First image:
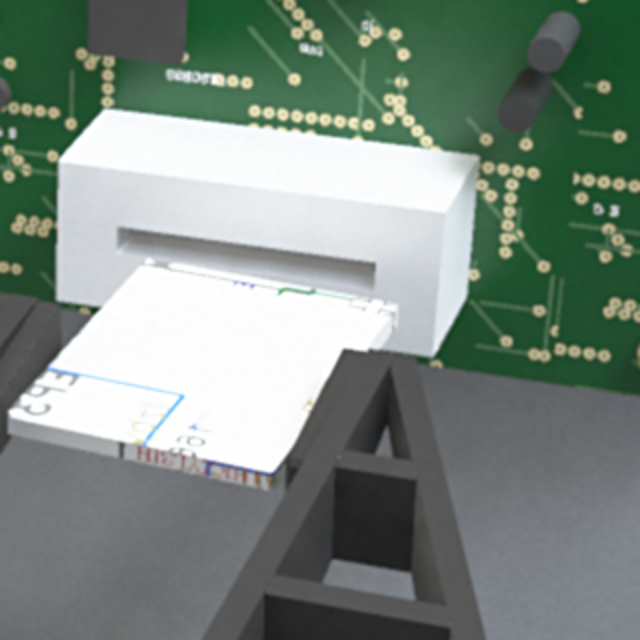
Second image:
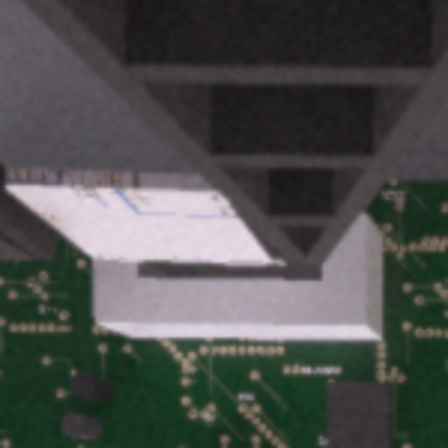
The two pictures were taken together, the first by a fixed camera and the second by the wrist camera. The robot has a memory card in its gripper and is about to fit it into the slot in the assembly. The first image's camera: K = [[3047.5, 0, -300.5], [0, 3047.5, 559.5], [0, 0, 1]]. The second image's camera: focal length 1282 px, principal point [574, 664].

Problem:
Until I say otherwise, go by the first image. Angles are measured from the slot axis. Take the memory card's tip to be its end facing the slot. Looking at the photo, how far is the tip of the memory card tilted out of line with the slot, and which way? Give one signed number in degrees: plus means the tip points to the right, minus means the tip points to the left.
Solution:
4.5°
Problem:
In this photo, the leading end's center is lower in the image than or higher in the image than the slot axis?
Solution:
lower
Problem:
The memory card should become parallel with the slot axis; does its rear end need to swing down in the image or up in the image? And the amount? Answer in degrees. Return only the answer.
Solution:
up, 2.7°
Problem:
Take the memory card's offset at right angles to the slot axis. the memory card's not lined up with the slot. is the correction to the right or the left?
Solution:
to the left
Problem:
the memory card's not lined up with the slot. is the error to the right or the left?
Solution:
to the right
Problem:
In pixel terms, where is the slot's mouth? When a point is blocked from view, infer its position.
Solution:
[243, 257]
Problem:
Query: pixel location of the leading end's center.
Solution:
[271, 290]
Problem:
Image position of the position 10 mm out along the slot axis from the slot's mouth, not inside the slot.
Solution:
[212, 300]
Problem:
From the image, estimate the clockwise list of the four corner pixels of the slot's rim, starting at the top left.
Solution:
[116, 226], [376, 262], [374, 290], [116, 253]
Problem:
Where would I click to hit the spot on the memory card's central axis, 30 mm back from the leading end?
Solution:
[145, 441]
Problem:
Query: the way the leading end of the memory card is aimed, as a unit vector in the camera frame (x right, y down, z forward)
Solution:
[0.49, -0.49, 0.72]
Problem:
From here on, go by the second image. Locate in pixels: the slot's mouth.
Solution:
[229, 268]
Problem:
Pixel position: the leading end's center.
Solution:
[191, 254]
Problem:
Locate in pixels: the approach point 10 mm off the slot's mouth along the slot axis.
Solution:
[207, 253]
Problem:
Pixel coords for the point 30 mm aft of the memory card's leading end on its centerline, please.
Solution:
[127, 185]
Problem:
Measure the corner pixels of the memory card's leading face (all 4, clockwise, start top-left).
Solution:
[95, 243], [284, 249], [285, 265], [96, 260]
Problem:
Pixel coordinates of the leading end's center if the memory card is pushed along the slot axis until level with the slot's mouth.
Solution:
[200, 261]
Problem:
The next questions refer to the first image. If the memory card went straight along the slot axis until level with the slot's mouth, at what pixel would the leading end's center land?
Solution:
[283, 272]
